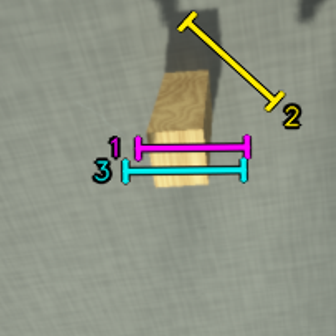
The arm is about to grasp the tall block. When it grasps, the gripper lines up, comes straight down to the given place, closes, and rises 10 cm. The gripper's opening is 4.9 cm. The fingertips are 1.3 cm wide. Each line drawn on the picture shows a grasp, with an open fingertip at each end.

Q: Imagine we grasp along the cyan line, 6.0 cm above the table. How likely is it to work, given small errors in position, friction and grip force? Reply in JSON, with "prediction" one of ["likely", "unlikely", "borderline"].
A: {"prediction": "likely"}
